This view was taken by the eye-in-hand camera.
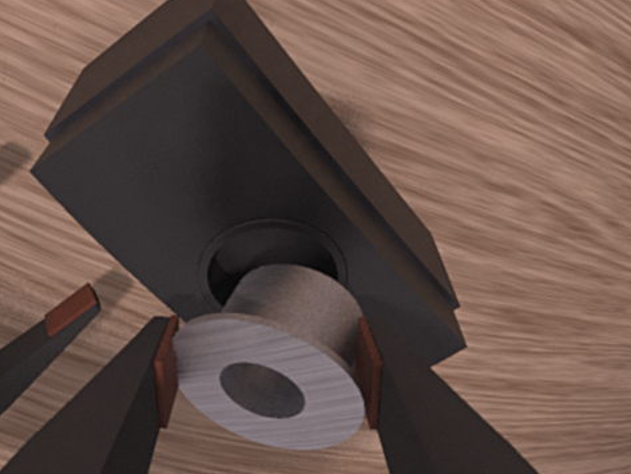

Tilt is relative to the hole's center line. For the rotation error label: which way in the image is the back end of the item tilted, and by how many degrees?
Left, 20°
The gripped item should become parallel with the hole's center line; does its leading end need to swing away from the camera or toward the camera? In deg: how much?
0 deg
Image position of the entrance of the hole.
(272, 279)
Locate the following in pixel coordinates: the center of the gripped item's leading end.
(298, 315)
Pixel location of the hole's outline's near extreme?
(270, 228)
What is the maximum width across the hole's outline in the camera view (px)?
131 px
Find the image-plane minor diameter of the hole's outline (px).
96 px
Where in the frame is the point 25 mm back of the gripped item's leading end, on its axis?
(264, 385)
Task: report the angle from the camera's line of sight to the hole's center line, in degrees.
41 deg
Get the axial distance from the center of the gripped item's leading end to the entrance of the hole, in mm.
14.8 mm
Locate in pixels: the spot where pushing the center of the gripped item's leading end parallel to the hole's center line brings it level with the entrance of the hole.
(295, 278)
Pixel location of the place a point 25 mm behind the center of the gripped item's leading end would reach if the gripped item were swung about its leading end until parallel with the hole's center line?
(302, 388)
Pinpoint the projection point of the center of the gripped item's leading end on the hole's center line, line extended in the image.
(272, 315)
